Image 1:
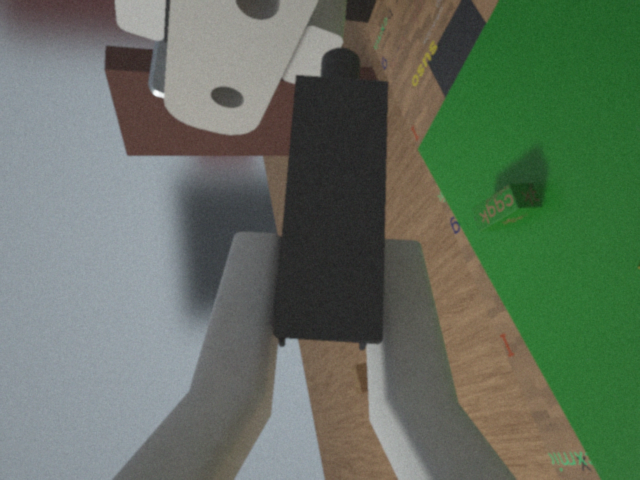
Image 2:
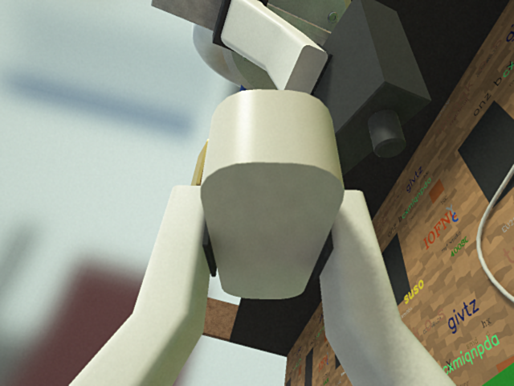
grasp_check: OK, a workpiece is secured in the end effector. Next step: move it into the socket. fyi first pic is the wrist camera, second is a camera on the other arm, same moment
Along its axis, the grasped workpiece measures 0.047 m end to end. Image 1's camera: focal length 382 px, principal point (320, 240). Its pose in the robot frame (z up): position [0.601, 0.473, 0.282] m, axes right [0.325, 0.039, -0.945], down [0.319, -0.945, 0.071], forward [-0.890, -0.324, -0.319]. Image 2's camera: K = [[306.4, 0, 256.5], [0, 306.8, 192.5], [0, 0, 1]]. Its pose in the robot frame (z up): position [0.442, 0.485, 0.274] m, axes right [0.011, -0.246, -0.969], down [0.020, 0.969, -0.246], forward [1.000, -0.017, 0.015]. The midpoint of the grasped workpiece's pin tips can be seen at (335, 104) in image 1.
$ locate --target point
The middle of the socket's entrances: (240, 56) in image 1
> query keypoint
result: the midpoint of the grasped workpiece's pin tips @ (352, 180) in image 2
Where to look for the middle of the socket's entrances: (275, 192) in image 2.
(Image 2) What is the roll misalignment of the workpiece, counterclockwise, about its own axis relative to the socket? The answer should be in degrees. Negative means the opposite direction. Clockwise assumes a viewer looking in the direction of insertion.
+22
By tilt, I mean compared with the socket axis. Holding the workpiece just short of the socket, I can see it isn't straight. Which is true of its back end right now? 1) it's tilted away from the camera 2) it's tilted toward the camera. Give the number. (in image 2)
2
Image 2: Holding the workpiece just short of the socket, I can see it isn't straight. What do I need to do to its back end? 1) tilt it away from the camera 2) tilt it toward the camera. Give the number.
1
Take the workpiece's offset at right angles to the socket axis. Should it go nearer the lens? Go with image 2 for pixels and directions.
Yes
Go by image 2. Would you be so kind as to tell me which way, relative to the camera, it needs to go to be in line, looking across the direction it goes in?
Toward the camera
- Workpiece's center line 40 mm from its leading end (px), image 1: (324, 296)
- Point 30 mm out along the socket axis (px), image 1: (225, 195)
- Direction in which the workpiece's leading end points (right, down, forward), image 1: [0.06, -0.97, 0.24]
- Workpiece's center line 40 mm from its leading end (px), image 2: (334, 78)
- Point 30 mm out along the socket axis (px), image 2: (274, 111)
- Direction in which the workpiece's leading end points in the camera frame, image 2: [-0.02, 0.86, -0.52]
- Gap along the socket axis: 6 mm
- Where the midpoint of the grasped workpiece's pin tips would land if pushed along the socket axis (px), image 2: (355, 199)
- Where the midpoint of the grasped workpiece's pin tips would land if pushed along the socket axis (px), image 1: (336, 80)
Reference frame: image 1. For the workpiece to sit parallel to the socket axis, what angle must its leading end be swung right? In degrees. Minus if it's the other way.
-2
